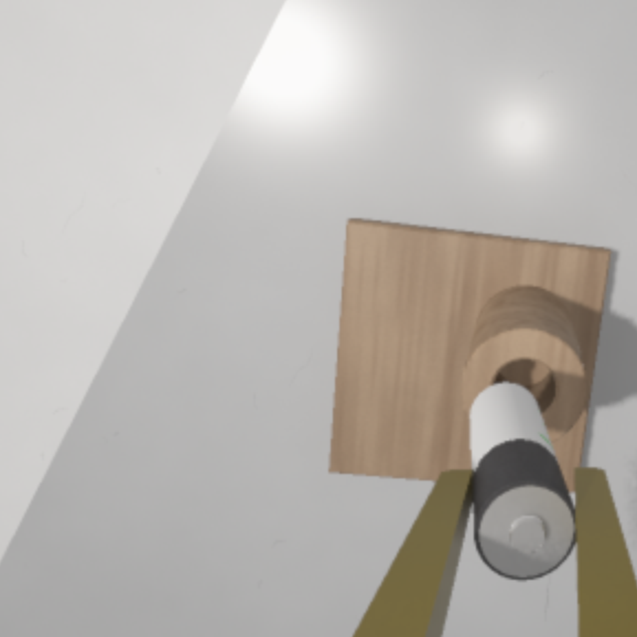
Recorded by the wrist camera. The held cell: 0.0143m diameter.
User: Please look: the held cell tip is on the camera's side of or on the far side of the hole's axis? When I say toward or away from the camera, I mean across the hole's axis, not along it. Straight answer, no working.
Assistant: Camera's side
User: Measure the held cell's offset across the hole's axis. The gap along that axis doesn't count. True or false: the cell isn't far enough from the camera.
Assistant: True
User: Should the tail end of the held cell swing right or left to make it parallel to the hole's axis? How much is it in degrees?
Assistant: Left, 5°
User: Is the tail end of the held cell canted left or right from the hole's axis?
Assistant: Right
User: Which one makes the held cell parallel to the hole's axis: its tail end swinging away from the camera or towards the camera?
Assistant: Away
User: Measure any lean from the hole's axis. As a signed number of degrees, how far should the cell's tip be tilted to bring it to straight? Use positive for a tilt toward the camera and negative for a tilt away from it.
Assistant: +5°
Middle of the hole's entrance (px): (524, 390)
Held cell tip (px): (504, 415)
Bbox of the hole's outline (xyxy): [492, 360, 556, 420]
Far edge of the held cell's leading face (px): (503, 449)
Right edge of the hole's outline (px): (556, 391)
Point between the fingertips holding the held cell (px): (524, 479)
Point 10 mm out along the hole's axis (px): (524, 407)
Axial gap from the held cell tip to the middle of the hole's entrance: 19 mm
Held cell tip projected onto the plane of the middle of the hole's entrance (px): (507, 382)
